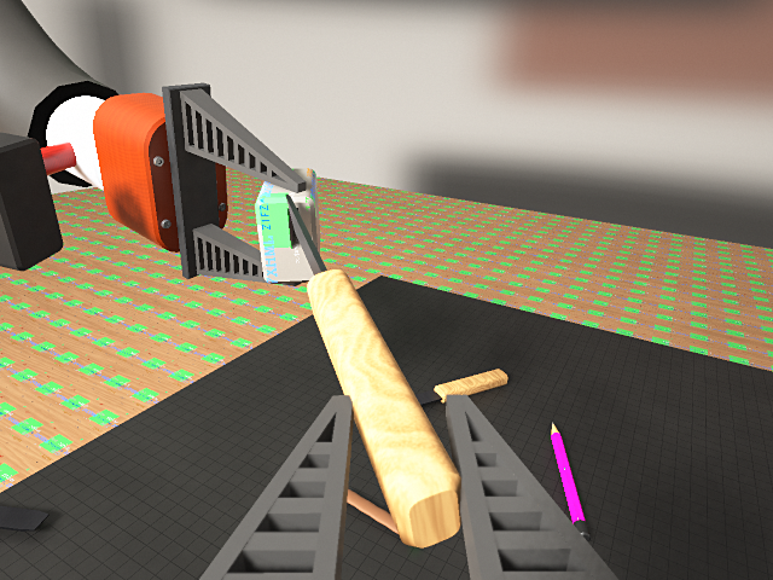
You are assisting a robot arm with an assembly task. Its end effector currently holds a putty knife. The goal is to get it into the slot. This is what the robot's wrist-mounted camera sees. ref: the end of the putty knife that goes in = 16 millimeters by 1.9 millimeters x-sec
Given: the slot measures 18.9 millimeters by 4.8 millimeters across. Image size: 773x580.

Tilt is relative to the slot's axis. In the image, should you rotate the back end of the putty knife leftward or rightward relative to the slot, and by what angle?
Leftward, 13°
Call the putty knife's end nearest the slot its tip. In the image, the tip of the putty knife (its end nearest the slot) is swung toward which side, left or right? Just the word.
left
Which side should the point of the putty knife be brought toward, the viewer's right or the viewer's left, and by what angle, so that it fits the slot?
The viewer's right, 13°
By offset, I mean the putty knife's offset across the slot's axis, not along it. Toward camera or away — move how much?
9.9 mm away from the camera.
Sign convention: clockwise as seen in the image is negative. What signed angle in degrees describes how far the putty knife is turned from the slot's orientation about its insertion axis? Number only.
9
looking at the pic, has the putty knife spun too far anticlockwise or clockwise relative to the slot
anticlockwise
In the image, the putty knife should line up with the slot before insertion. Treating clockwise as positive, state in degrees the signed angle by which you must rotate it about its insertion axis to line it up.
+9°
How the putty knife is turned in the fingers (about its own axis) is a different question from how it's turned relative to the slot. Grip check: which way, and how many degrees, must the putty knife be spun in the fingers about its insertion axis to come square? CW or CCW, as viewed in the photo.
CW 8°
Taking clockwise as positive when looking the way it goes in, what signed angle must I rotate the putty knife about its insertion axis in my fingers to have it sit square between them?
8°
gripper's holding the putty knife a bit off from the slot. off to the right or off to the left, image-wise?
to the left
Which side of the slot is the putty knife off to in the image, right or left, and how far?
Left, 3.4 mm
